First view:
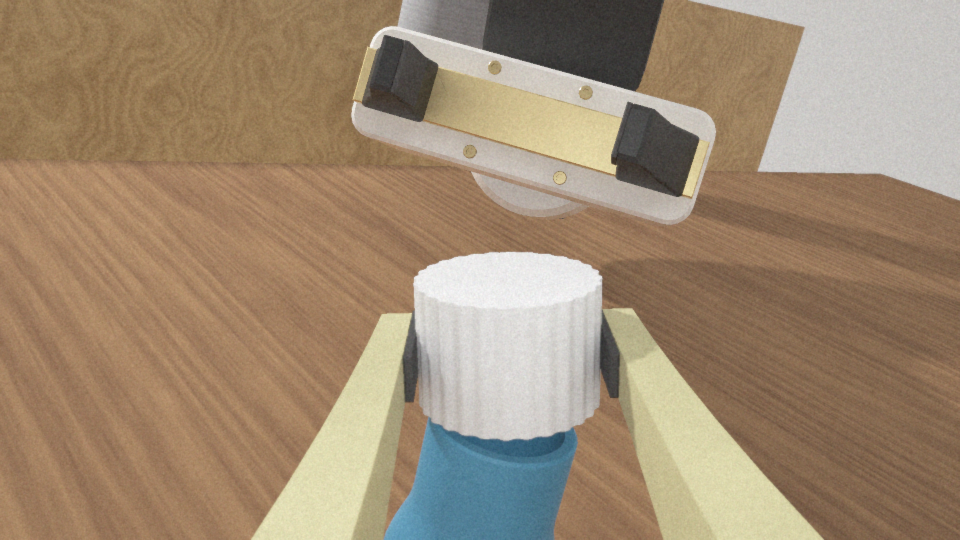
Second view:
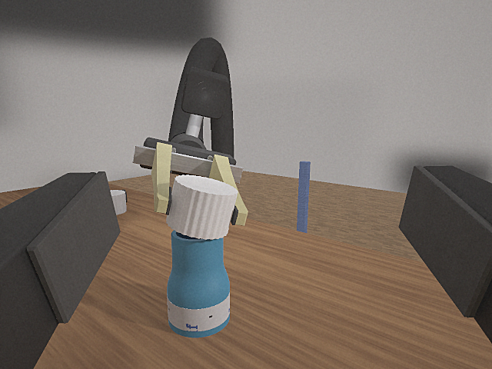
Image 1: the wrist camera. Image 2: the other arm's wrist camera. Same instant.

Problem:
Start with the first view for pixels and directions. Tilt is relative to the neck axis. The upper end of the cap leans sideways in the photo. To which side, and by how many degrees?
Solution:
Left, 14°
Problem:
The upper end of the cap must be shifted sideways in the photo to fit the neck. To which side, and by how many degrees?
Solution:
Right, 14°
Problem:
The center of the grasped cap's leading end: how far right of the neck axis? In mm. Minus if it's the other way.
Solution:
0
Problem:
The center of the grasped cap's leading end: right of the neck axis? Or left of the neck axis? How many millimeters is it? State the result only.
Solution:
0 mm
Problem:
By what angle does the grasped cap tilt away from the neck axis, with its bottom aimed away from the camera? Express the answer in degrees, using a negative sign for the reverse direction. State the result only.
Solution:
-1
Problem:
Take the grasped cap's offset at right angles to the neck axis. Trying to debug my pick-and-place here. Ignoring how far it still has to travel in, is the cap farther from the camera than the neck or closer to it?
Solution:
Farther
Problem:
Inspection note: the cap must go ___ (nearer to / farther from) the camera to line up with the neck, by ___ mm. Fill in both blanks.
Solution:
Nearer to, 2 mm
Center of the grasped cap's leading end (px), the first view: (509, 396)
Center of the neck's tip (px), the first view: (504, 421)
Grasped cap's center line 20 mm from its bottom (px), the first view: (507, 301)
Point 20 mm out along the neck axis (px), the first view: (527, 330)
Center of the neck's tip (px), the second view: (197, 231)
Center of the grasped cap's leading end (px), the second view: (197, 225)
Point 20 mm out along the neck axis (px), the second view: (196, 198)
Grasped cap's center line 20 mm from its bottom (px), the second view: (205, 192)
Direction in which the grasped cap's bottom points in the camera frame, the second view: [-0.24, 0.95, 0.21]
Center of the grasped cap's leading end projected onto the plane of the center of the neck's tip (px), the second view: (197, 232)
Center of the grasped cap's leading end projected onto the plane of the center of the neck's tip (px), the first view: (504, 415)
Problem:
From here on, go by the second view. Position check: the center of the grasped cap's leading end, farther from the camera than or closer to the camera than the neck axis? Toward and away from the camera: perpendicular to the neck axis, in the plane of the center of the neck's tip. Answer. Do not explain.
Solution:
Closer
